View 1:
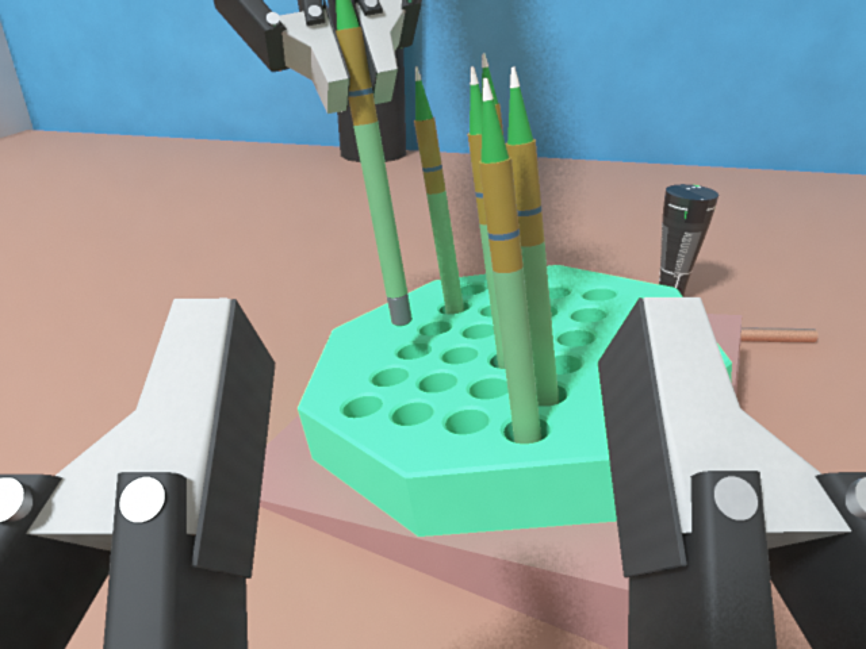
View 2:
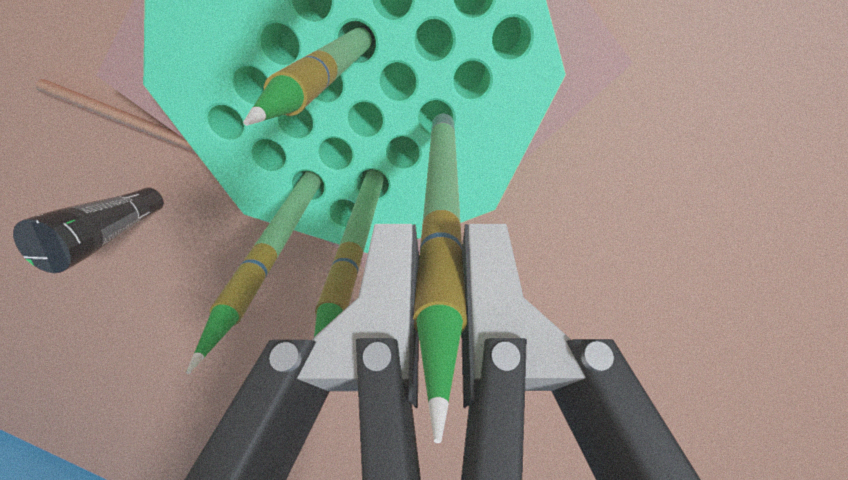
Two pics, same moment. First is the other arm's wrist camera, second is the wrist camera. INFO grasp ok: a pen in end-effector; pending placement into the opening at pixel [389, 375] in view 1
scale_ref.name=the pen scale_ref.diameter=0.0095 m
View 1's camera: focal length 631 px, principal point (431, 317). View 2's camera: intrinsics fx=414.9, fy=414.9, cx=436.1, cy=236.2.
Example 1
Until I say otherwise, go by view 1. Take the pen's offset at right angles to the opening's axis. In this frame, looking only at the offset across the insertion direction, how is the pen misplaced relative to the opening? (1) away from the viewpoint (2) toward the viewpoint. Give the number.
1
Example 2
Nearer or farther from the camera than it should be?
farther
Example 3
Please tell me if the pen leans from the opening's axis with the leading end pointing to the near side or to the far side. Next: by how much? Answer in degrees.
0°
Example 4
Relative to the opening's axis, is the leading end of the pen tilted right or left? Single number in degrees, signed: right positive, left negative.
-1
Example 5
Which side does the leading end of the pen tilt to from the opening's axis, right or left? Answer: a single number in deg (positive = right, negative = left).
-1
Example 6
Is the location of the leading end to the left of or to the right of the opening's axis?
Right
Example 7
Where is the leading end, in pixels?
(402, 322)
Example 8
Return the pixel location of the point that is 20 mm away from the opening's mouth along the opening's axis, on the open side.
(380, 334)
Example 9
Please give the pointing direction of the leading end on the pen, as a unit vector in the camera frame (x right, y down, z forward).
[0.15, 0.90, 0.41]
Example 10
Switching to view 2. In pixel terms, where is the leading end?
(443, 124)
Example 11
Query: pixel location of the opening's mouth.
(471, 80)
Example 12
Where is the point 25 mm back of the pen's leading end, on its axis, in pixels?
(442, 144)
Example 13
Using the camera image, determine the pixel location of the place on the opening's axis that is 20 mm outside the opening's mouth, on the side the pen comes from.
(475, 90)
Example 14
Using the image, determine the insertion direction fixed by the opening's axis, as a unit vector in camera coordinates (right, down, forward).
[0.00, -0.52, 0.85]
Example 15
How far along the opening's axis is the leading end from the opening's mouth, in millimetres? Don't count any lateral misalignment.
16 mm
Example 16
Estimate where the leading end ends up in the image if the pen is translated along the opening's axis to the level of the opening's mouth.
(442, 114)
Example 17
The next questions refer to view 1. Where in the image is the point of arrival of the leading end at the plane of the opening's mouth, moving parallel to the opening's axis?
(408, 353)
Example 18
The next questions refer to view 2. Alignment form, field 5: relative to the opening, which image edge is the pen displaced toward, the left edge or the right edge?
Left edge
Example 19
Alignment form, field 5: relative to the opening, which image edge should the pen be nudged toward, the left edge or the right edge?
Right edge
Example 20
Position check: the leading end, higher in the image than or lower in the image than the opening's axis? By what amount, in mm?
15 mm lower
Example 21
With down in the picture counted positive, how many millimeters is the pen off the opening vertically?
15 mm
